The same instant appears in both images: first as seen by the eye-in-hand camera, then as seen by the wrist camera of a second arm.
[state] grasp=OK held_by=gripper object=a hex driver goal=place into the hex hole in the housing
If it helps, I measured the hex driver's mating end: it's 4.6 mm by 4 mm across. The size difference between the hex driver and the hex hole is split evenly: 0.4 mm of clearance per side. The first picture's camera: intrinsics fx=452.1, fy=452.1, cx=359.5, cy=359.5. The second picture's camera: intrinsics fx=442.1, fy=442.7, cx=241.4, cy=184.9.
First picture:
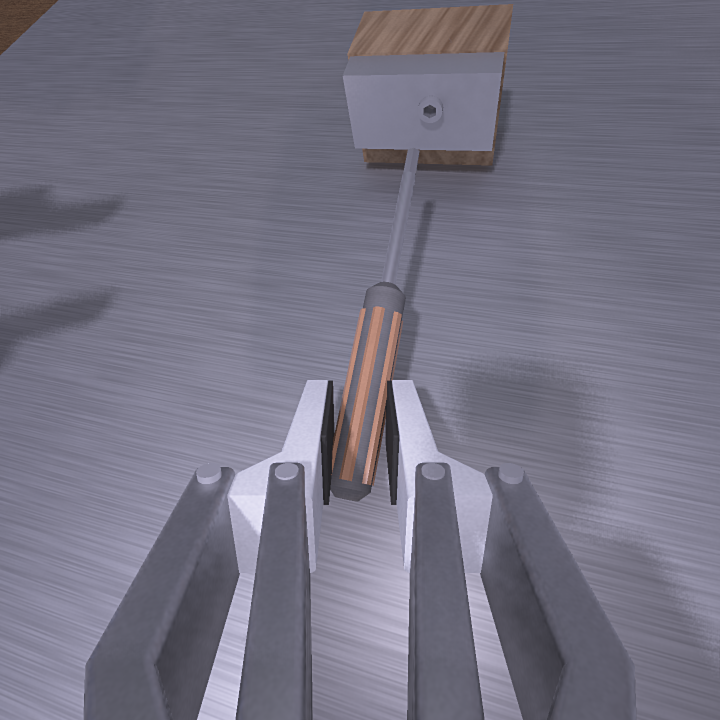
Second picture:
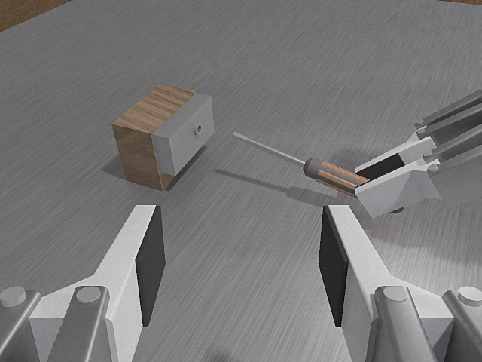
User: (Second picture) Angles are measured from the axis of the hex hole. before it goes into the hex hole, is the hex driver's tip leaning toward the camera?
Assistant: yes
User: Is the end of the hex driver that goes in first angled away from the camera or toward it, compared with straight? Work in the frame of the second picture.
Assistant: toward
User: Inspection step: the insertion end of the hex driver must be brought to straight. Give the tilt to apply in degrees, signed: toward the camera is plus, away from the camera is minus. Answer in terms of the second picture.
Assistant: -7°
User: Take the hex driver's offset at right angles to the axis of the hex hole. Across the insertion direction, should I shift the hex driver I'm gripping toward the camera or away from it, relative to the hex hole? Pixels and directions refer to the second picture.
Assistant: I should shift it away from the camera.
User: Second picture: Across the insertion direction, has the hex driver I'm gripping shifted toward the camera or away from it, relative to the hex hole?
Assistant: It has shifted toward the camera.
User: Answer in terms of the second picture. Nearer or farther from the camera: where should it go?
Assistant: farther
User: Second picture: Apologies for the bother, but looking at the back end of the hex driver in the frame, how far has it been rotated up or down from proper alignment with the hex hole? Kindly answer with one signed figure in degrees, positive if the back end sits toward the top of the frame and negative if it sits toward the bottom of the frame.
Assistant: -10°
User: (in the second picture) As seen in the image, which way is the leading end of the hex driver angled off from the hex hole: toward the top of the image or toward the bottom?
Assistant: top
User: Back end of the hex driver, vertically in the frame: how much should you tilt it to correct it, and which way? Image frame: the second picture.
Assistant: 10°, up
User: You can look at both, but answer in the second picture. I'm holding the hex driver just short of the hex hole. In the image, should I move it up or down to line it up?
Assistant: down
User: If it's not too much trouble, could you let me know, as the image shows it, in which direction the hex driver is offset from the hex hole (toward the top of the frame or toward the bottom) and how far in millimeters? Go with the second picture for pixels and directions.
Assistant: Toward the top of the frame, 1.4 mm
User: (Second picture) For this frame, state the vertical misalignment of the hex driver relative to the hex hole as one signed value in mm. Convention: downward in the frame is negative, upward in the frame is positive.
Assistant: +1.4 mm
